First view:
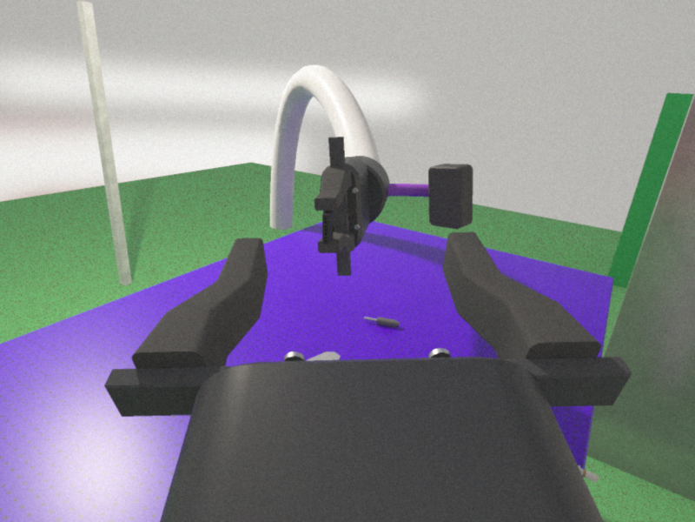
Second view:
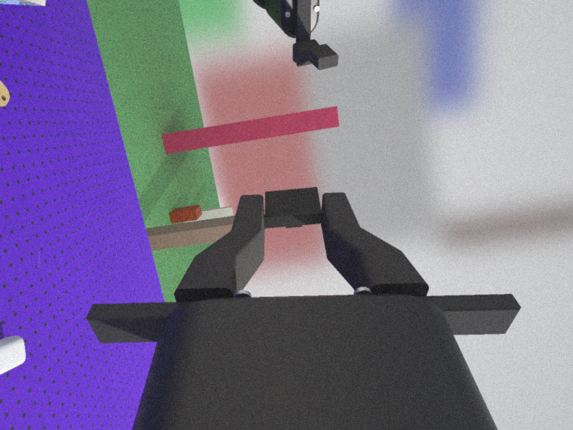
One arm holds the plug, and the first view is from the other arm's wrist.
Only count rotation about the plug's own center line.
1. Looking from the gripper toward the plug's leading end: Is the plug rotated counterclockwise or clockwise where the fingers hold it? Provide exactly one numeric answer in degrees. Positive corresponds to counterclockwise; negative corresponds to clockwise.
4.3
